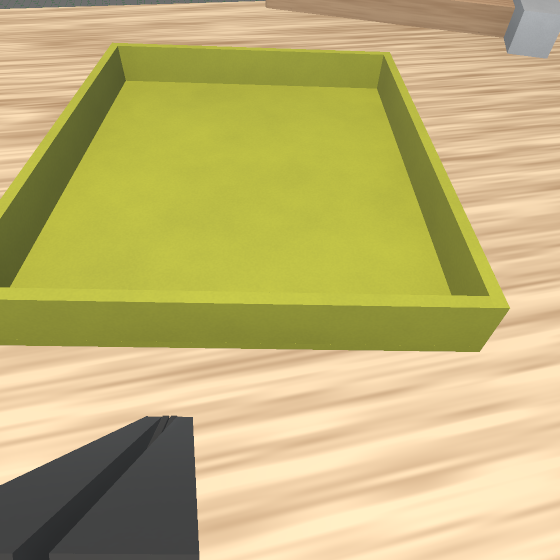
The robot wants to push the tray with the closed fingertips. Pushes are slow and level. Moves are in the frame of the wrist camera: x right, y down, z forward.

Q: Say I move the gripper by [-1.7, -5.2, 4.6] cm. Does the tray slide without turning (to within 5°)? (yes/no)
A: no

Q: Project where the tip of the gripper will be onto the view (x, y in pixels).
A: [156, 219]
